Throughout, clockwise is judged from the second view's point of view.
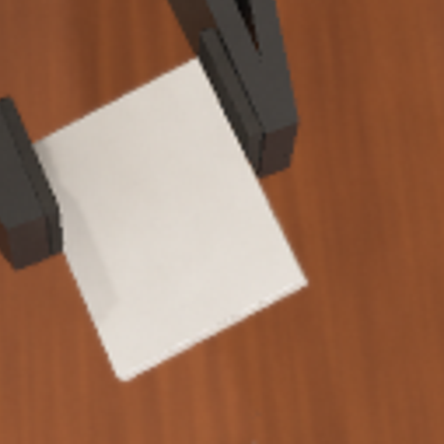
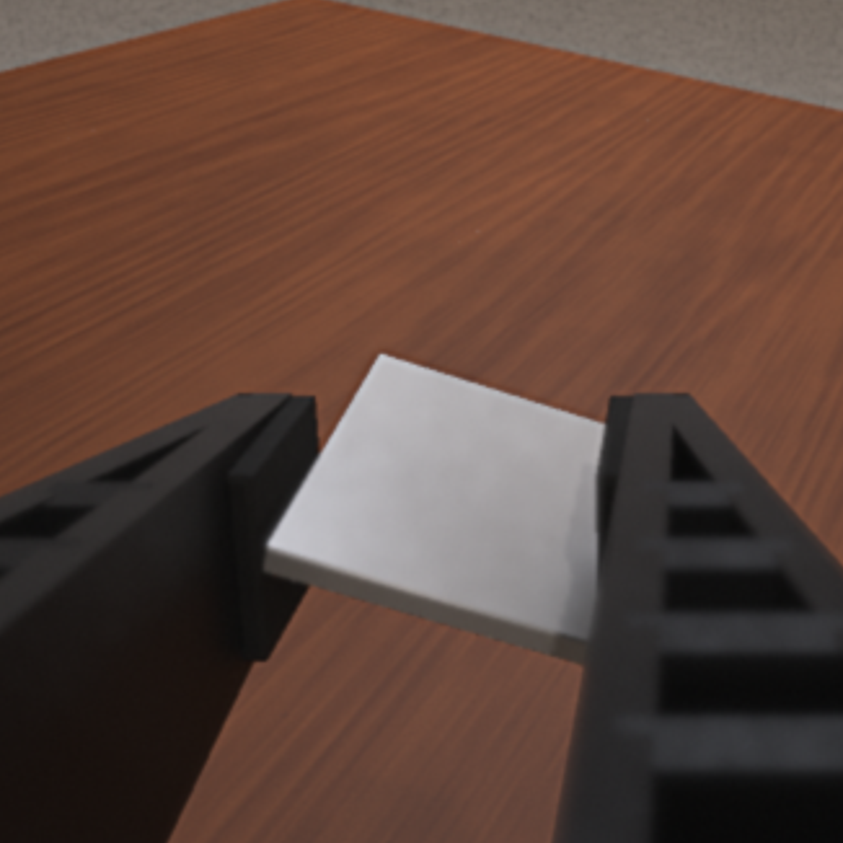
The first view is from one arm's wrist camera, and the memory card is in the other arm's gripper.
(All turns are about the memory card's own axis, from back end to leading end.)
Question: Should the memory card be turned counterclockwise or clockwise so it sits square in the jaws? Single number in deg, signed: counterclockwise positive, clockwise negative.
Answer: 19
